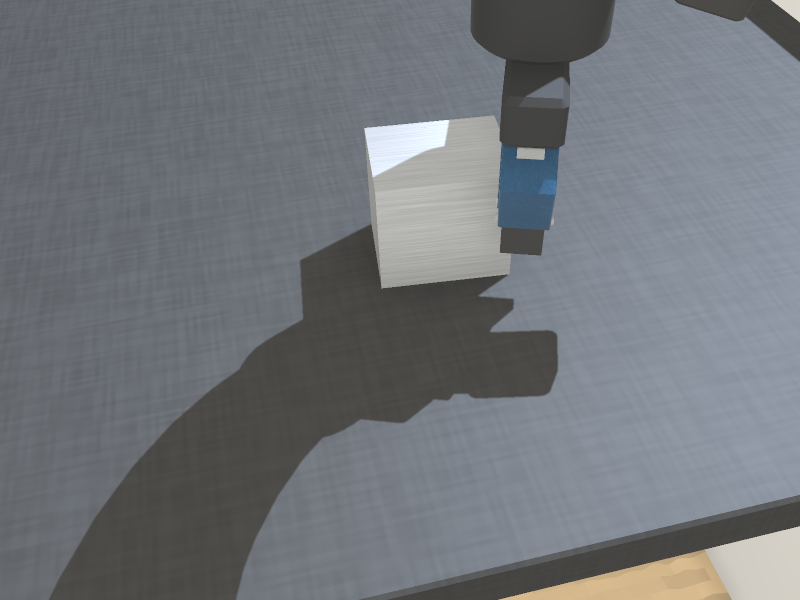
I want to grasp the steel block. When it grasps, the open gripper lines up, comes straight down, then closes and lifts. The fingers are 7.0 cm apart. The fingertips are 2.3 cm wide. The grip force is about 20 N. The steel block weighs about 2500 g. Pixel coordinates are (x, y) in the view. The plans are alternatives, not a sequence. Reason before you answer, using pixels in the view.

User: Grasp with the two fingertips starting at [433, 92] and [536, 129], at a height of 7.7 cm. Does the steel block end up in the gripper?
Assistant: Way in: clear.
Between the pads: nothing. They close 0.6 cm short of it.
Answer: No

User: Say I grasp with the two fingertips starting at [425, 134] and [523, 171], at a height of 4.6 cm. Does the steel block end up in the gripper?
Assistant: Way in: clear.
The fingers overlap it by 2.5 cm from their tips.
They meet a corner or a slope.
That's too steep for friction to hold.
Answer: No
